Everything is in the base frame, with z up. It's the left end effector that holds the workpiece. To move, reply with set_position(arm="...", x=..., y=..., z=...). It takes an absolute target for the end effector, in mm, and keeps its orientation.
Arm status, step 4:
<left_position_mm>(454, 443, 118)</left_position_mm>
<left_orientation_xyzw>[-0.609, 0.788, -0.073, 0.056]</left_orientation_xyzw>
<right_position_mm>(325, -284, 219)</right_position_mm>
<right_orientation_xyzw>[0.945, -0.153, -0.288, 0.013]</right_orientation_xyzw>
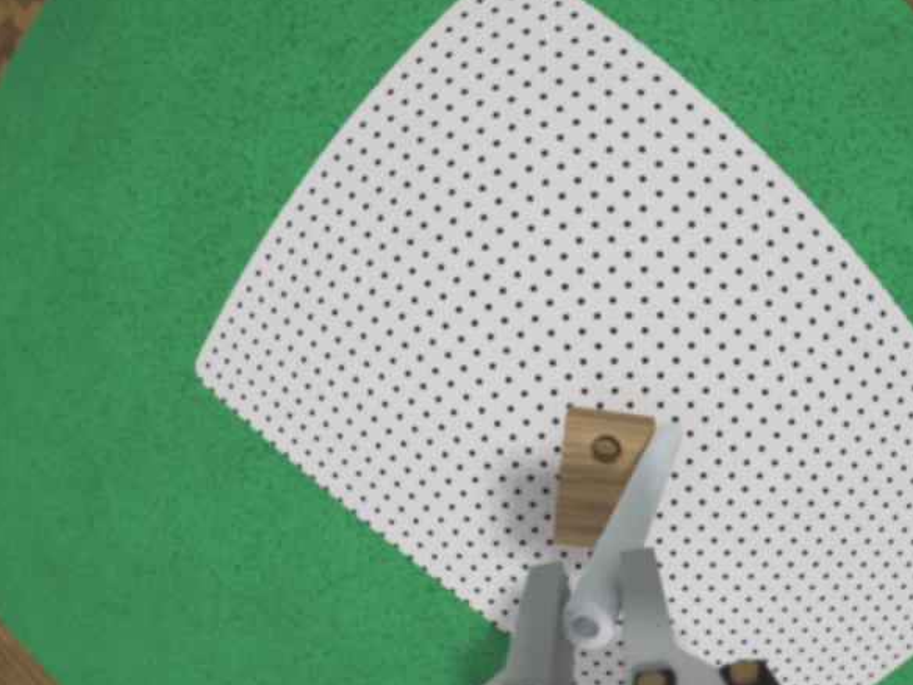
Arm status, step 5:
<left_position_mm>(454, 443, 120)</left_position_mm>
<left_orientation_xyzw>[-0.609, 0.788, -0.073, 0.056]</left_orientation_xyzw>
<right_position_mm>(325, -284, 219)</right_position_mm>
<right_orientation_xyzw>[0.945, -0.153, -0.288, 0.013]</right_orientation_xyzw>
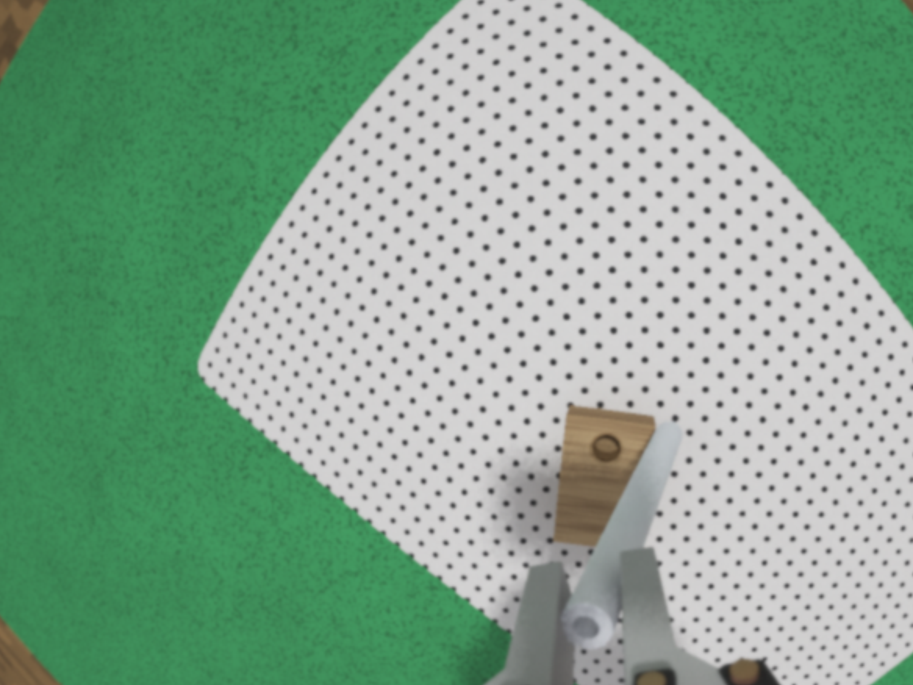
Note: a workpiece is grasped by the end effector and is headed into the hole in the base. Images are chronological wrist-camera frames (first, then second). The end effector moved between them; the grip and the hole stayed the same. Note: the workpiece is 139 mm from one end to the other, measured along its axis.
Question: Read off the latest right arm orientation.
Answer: [0.945, -0.153, -0.288, 0.013]
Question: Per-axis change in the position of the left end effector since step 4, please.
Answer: (0, 0, 2)
